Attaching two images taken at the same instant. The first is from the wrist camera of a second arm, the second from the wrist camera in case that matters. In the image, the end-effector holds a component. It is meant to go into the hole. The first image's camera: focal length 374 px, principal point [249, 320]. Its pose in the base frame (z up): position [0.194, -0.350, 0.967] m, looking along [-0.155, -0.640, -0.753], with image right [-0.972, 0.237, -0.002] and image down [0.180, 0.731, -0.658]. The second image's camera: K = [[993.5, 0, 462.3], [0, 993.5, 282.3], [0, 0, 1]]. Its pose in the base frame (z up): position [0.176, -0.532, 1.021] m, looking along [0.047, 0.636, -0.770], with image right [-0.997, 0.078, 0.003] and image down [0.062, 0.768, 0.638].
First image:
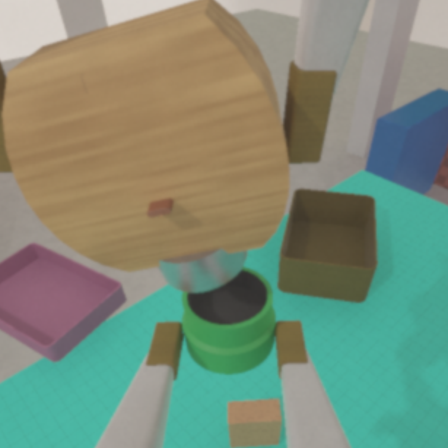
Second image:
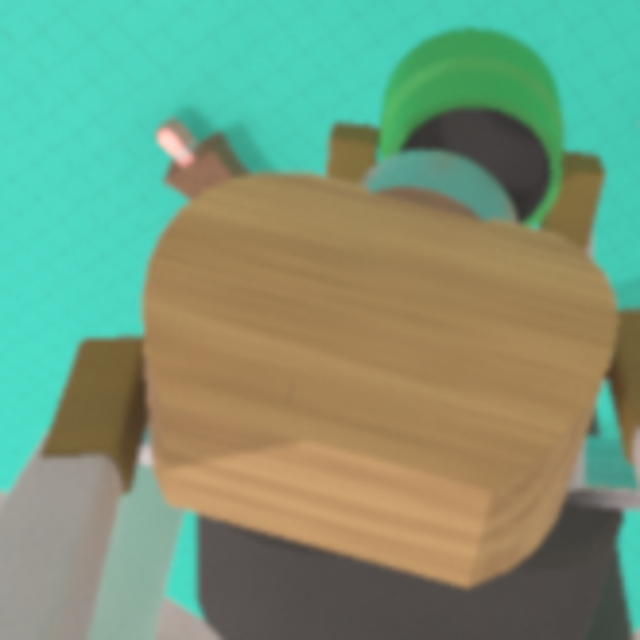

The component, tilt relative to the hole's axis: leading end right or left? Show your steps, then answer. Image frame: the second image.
Leading end at [436, 220]
50 mm back along its center line: [341, 447]
If it were straight, that would be at [429, 461]
The difference has a component of 88.7 px left
At about 8.33 px/mm, that's 88.7 / 8.33 = 10.6 mm
Its back end leans asin(10.6 / 50) = 12° that way, so its leading end points right
Answer: right
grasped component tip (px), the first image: [205, 262]
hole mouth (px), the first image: [227, 294]
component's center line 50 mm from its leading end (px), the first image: [132, 78]
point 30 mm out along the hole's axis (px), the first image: [222, 215]
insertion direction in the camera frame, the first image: [0.00, 0.67, 0.75]
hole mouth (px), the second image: [472, 176]
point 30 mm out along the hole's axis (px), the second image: [475, 287]
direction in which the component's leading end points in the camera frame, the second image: [0.21, -0.59, 0.78]
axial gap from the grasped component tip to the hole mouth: 13.8 mm
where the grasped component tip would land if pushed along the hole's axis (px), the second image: [437, 173]
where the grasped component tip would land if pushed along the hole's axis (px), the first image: [209, 295]
